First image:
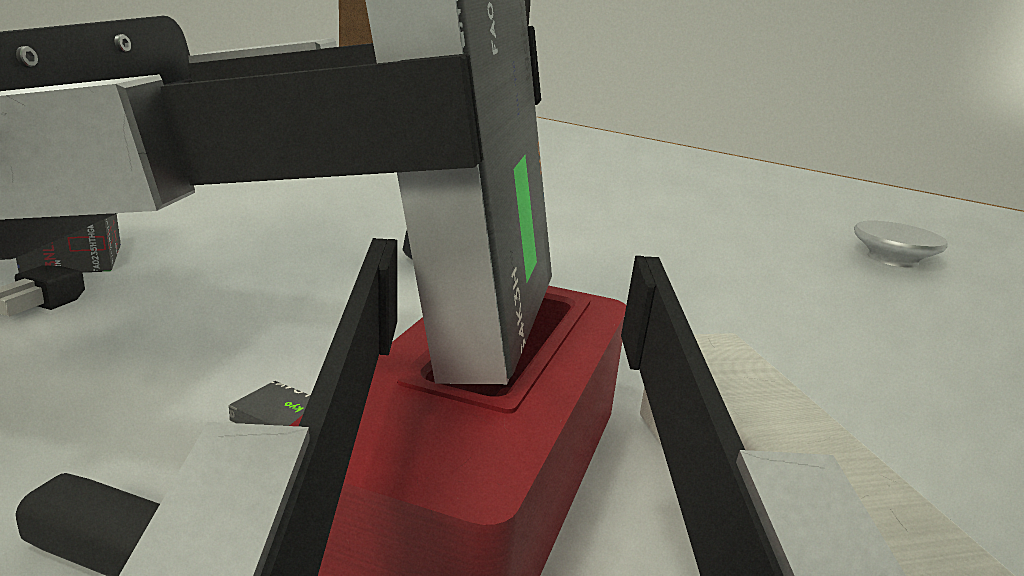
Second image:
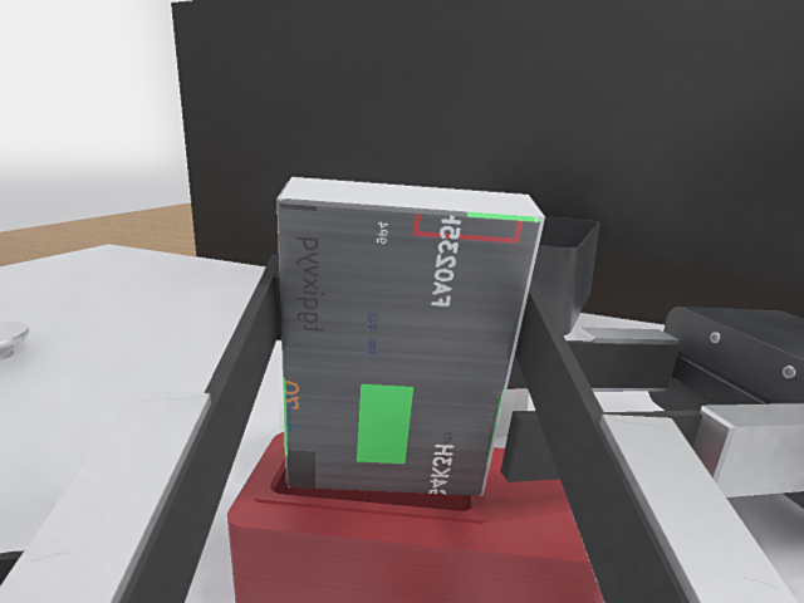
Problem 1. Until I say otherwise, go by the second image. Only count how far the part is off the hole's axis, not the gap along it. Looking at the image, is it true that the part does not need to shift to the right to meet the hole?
Yes

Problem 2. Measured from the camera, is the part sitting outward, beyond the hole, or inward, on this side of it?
Inward

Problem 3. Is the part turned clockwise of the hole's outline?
No.

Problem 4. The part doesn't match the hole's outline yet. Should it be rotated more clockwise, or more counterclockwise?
It should be rotated more clockwise.

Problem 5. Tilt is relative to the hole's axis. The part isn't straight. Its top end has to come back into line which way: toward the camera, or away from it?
away

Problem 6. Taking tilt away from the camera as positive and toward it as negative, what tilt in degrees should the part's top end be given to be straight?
+11°

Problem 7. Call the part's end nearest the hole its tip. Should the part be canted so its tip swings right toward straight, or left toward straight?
Right
